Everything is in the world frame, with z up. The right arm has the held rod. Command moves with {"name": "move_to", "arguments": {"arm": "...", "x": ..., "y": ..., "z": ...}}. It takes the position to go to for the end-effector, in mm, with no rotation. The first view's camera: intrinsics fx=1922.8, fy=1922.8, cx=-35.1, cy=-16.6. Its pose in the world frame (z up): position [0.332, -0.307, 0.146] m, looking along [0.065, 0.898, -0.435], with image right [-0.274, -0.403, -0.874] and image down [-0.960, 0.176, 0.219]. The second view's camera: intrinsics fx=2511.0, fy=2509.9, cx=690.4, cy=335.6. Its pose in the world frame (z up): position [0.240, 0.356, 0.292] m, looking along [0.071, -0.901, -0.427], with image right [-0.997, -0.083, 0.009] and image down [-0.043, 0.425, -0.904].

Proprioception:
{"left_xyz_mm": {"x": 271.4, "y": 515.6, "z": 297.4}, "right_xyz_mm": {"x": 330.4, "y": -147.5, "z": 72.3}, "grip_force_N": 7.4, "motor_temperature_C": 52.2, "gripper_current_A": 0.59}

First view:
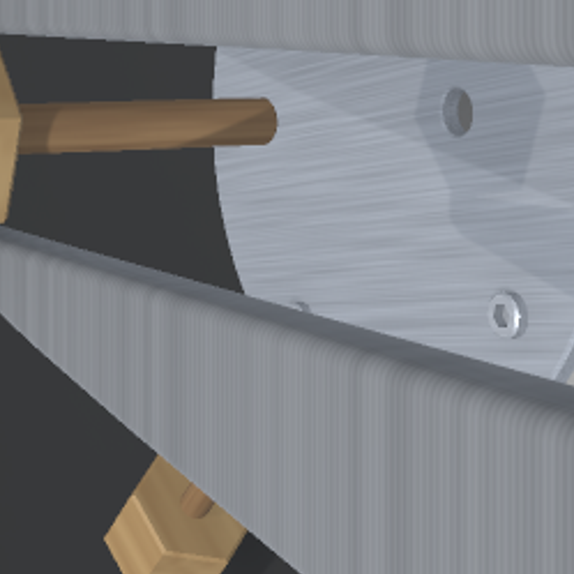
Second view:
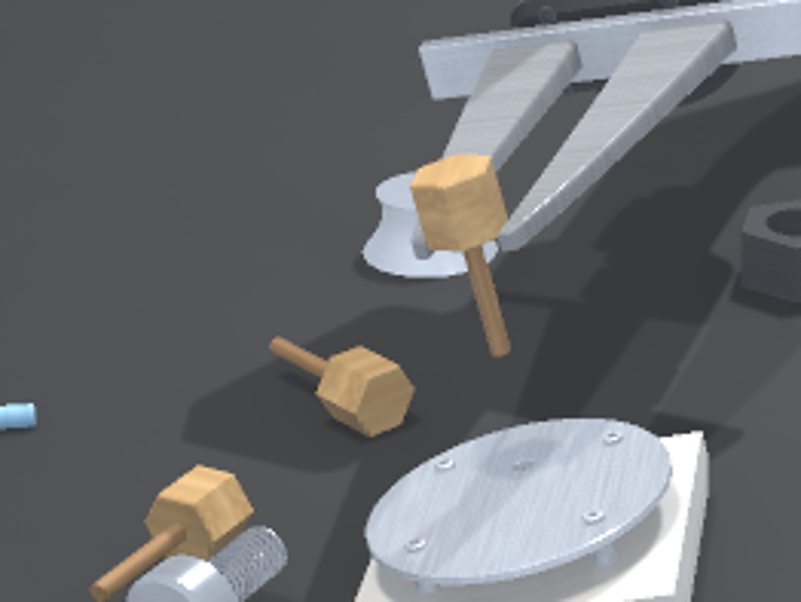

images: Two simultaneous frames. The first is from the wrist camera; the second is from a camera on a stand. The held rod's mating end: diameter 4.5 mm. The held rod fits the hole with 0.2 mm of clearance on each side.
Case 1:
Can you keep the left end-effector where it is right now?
{"name": "move_to", "arguments": {"arm": "left", "x": 271.4, "y": 515.6, "z": 297.4}}

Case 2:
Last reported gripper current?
0.59 A
